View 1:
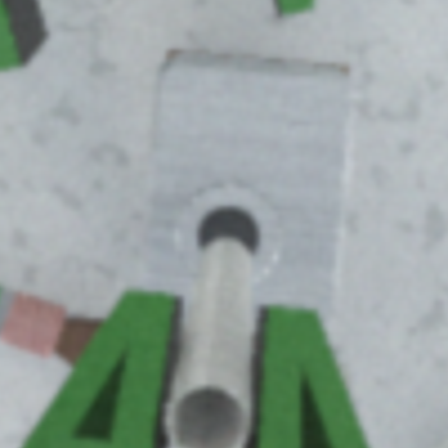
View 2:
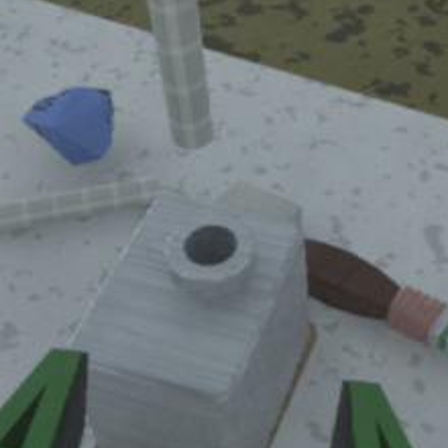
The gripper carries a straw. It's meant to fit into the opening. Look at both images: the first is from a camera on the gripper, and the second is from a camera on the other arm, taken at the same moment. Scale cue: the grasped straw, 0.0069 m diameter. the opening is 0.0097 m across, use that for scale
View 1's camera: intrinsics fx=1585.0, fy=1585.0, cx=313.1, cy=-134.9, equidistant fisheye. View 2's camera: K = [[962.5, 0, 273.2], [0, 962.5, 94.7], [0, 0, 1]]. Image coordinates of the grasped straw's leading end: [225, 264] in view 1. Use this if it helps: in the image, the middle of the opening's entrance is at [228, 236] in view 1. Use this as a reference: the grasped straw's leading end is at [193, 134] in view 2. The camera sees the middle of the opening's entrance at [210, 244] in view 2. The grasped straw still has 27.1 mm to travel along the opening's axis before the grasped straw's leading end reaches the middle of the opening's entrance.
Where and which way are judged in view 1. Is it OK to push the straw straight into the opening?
Yes. It's lined up and straight, so push it straight in.
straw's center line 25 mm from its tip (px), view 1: [221, 297]
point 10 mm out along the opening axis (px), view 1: [227, 246]
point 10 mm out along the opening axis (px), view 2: [204, 206]
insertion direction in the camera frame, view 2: [0.06, 0.76, 0.65]
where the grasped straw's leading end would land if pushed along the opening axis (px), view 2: [210, 245]
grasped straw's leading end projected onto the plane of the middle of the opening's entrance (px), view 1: [228, 236]
